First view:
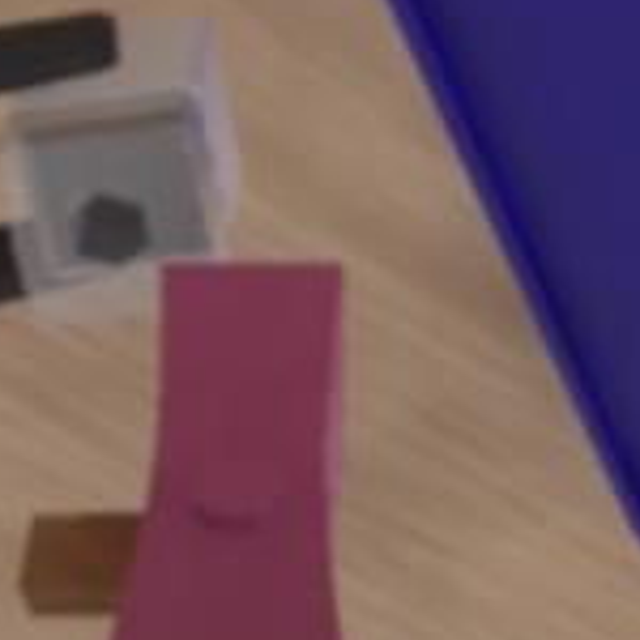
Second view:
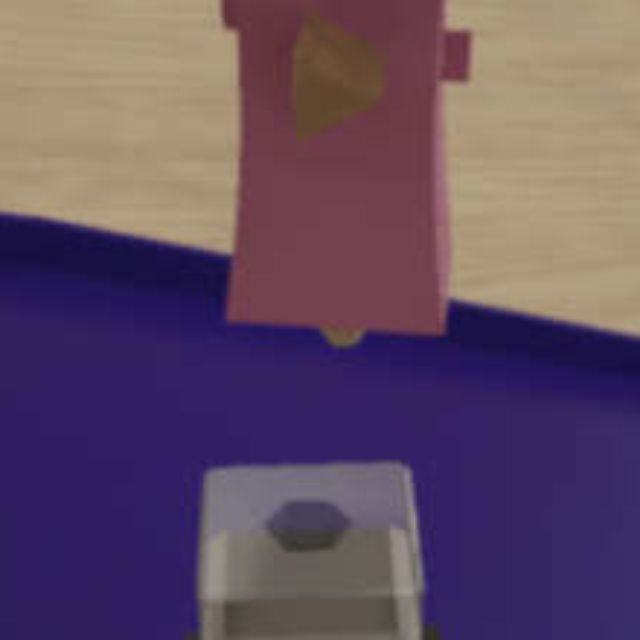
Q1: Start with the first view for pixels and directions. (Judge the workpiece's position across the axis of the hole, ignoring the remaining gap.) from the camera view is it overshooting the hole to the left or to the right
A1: to the right
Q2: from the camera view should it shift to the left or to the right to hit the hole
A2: to the left
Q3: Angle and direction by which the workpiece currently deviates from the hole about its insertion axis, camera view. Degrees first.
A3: 9° clockwise
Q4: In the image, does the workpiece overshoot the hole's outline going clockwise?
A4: Yes.
